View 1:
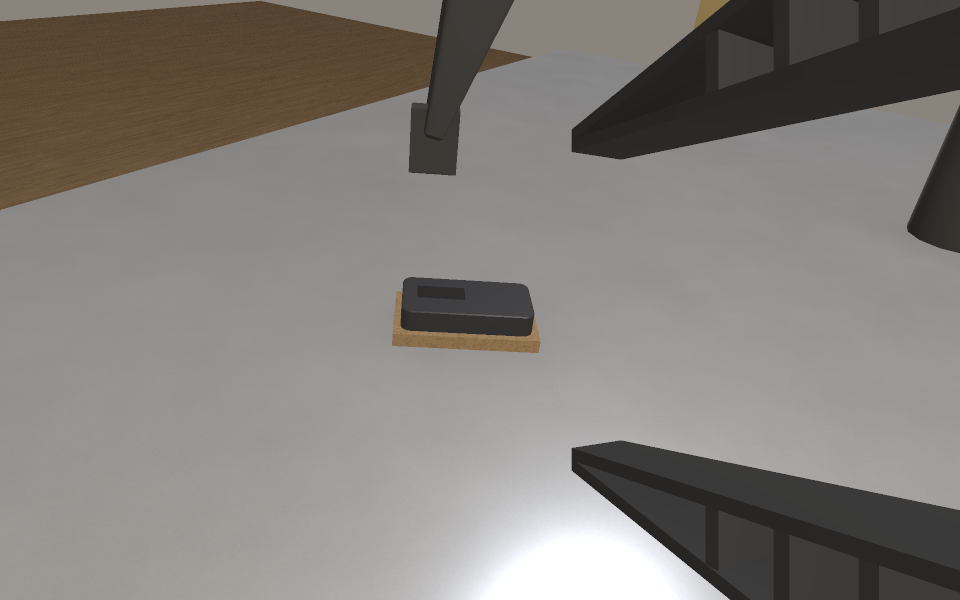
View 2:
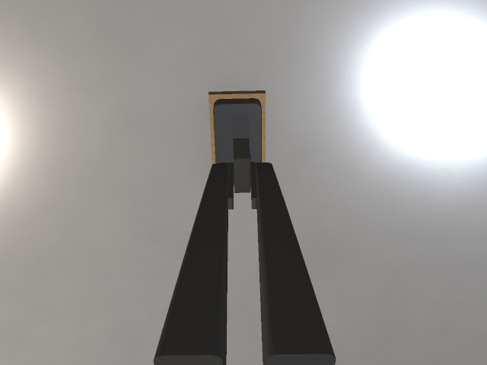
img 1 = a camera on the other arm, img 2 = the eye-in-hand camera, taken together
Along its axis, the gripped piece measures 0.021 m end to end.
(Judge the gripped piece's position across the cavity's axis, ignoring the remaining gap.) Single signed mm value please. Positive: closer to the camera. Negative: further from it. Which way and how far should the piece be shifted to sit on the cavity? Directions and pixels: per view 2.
-6
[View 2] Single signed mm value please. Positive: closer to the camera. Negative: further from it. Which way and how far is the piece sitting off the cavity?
6
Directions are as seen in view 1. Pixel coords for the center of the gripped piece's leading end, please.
x=432, y=171
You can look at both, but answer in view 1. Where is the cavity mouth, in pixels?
x=441, y=292
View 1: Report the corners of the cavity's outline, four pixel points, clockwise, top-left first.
x=417, y=285, x=464, y=288, x=465, y=299, x=417, y=297
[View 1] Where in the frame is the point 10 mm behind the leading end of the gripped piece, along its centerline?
x=434, y=140
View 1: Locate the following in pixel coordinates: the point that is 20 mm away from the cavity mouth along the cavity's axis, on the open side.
x=445, y=241
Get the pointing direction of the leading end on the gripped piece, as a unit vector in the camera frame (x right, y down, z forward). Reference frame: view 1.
[-0.09, 0.87, 0.49]
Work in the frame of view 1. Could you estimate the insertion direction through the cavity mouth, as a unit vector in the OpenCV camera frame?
[-0.10, 0.86, 0.50]
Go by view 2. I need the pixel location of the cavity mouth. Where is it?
x=240, y=128
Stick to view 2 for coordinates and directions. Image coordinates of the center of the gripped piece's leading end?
x=241, y=154
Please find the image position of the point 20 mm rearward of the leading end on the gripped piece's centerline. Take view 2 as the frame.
x=242, y=175
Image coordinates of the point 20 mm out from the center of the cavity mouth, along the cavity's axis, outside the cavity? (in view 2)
x=241, y=144
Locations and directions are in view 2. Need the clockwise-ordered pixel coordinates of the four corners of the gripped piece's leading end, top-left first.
x=233, y=138, x=248, y=137, x=248, y=170, x=233, y=170
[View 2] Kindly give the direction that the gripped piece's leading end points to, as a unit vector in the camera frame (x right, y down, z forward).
[-0.02, -0.45, 0.89]
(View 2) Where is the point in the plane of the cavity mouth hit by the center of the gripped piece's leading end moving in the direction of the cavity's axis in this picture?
x=239, y=117
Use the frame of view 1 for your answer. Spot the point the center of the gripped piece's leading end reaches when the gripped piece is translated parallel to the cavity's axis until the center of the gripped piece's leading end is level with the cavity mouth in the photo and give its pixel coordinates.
x=423, y=292
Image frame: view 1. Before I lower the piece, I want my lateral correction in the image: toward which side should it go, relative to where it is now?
The right.
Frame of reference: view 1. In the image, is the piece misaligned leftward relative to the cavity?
Yes
